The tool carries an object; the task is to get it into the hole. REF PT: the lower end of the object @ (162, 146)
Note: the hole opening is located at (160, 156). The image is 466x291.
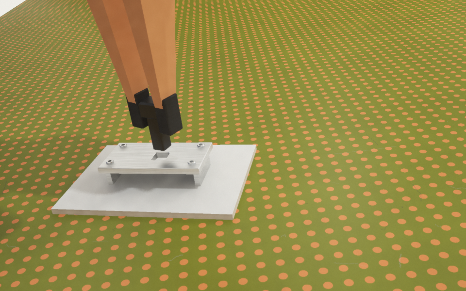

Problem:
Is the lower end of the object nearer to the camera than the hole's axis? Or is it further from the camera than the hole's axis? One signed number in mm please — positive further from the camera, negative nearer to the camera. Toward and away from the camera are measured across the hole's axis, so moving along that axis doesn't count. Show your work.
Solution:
Tip at (162, 146), hole at (160, 156)
Gap along the axis ≈ 6.7 mm
Pushed straight in, it lands at (164, 157)
Its miss has a component of 1.7 px nearer to the camera
Scale that way ≈ 0.8 px/mm
Offset = 1.7 / 0.8 = 2.1 mm
Answer: -2.1
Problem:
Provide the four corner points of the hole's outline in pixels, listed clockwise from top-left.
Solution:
(155, 152), (169, 152), (165, 160), (150, 160)
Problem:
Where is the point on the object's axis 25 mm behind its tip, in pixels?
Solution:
(154, 107)
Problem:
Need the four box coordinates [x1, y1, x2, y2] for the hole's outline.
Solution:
[150, 152, 169, 160]
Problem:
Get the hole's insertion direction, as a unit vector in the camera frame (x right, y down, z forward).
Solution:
[0.11, 0.88, 0.47]
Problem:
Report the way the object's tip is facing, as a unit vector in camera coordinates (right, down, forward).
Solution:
[0.11, 0.88, 0.47]
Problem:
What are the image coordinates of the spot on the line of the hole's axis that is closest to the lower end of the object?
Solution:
(158, 146)
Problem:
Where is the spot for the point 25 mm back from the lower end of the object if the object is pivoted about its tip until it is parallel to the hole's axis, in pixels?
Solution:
(154, 107)
